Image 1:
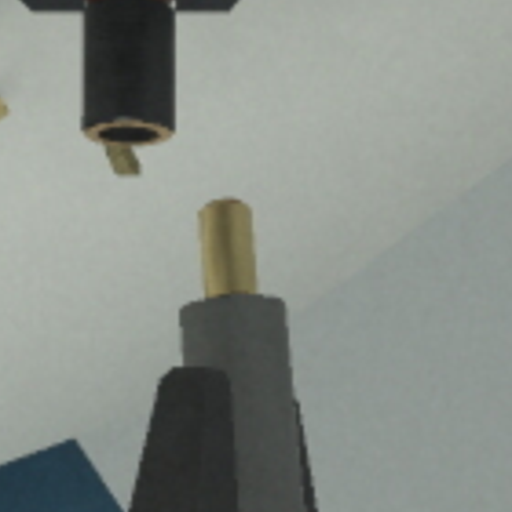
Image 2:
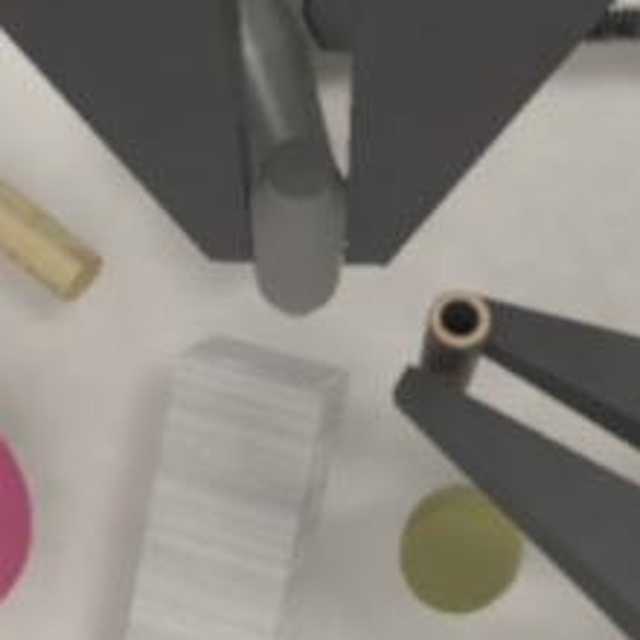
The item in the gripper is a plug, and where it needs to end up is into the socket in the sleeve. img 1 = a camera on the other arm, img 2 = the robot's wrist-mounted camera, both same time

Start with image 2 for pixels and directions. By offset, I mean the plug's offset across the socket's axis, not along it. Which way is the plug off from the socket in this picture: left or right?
left
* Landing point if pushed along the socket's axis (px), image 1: (224, 188)
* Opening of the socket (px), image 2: (459, 318)
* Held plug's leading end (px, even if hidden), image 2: (297, 301)
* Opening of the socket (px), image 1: (128, 134)
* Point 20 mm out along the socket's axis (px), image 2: (476, 256)
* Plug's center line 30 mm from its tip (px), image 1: (247, 498)
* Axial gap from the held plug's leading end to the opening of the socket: 1.7 mm
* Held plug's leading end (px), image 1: (224, 203)
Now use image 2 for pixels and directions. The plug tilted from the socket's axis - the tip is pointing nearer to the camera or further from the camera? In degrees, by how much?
Further, 4.7°
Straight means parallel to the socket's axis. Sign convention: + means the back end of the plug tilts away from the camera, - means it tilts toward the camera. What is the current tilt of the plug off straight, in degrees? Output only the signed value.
-4.7
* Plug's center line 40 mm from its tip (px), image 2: (299, 183)
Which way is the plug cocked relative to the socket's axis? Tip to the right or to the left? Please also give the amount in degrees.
Left, 1.8°
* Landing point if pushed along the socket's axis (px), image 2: (297, 305)
